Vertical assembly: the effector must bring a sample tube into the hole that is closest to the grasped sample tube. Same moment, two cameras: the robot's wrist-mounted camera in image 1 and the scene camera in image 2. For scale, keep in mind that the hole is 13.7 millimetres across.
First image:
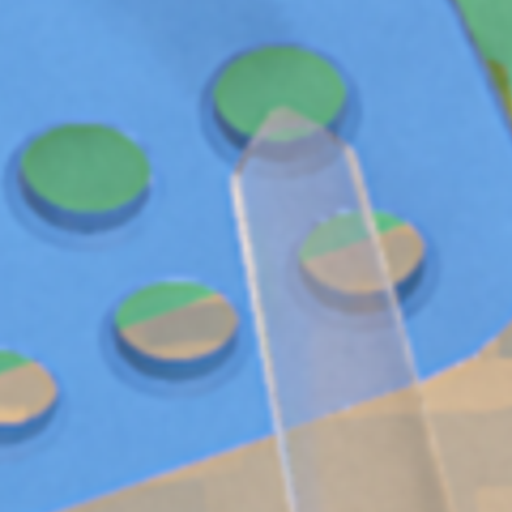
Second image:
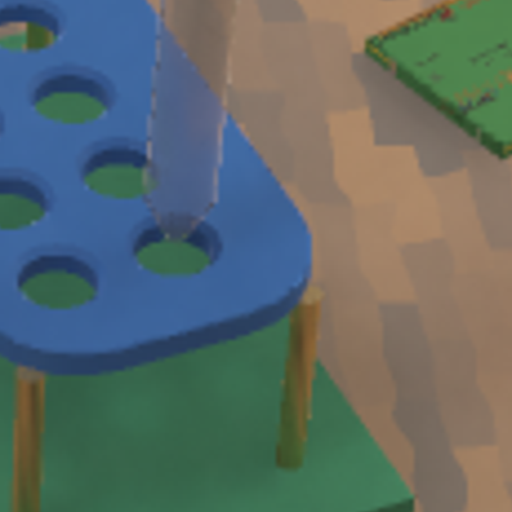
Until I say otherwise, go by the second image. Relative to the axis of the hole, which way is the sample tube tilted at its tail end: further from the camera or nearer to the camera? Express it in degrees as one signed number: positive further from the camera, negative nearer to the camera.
-6
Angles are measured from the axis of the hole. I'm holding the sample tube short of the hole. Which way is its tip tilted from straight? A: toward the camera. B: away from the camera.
B
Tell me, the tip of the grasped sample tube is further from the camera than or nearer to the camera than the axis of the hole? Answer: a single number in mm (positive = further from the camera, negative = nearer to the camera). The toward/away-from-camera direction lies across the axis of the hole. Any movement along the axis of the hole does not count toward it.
0
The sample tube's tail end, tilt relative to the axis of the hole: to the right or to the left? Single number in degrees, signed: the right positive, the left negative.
1
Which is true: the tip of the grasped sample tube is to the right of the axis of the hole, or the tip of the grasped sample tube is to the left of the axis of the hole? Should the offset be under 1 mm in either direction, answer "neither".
neither
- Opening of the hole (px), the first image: (280, 112)
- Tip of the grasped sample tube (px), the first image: (282, 120)
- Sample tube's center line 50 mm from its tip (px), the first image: (358, 450)
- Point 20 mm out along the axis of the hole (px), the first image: (284, 227)
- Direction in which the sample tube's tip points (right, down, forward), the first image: [-0.17, -0.50, 0.85]
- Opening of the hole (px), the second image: (174, 244)
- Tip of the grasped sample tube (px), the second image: (175, 238)
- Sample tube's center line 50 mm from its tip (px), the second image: (195, 31)
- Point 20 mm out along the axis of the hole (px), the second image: (180, 156)
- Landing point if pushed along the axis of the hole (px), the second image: (174, 245)
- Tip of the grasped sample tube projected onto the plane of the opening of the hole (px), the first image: (282, 111)
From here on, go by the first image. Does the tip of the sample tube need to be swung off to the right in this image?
Yes.
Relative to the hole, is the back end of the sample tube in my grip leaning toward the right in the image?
Yes
